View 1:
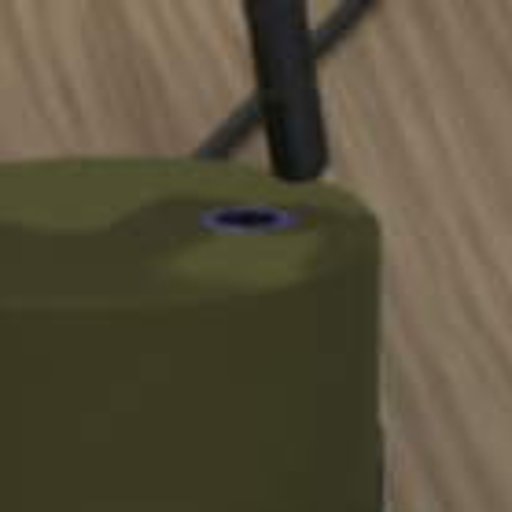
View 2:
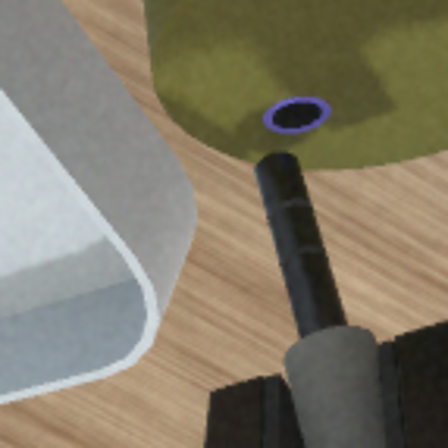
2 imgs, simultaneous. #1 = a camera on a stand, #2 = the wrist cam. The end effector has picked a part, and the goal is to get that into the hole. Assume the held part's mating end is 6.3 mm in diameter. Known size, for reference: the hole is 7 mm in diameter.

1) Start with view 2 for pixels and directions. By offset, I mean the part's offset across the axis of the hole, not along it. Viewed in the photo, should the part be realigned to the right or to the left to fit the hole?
Right
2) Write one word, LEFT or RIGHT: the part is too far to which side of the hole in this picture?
LEFT
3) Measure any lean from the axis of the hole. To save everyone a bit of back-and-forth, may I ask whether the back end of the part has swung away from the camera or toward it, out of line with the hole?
Toward
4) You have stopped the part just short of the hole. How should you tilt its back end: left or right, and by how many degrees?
Left, 5°
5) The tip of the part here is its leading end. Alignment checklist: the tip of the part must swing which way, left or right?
right
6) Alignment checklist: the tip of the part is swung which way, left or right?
left
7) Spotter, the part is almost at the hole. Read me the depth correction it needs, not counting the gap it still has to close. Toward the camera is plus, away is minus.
+4 mm
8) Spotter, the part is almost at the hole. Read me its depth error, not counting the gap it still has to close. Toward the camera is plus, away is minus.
-4 mm
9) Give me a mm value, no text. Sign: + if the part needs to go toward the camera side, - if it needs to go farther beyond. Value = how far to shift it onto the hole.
4
